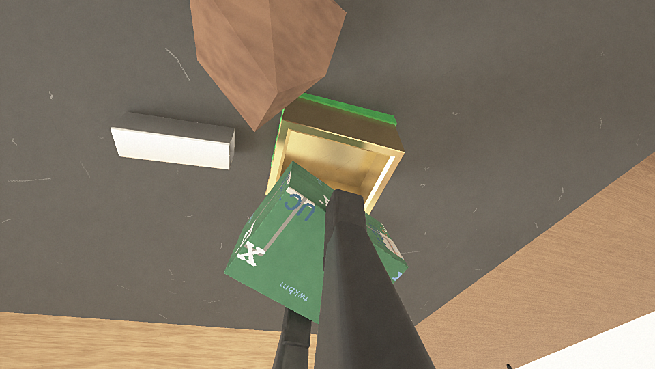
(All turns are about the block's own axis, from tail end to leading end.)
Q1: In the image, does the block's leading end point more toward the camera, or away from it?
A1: Away
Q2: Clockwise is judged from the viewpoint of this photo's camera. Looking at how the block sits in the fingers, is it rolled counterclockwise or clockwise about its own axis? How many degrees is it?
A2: 19.6° clockwise
